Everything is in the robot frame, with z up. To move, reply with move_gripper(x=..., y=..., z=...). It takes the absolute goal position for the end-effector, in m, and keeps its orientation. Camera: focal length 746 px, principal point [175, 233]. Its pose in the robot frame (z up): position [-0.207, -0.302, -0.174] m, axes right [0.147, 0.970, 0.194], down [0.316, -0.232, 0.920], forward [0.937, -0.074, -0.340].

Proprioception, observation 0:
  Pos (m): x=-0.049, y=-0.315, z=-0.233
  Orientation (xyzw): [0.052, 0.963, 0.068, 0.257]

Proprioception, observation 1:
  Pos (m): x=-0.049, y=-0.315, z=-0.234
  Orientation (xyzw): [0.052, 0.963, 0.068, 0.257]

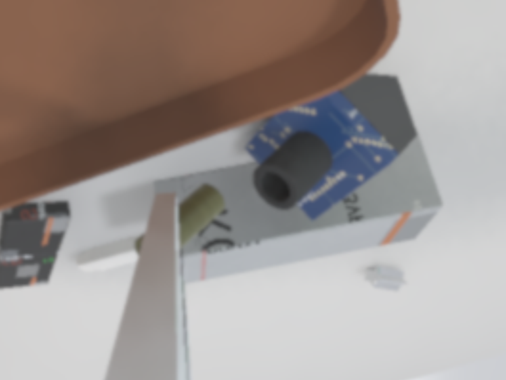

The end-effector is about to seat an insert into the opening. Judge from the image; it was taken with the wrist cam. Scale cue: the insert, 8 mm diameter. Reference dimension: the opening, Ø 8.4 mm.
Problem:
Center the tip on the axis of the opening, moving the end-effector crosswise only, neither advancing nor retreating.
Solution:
move_gripper(x=-0.047, y=-0.310, z=-0.227)
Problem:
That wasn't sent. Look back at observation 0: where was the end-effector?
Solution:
x=-0.049, y=-0.315, z=-0.233
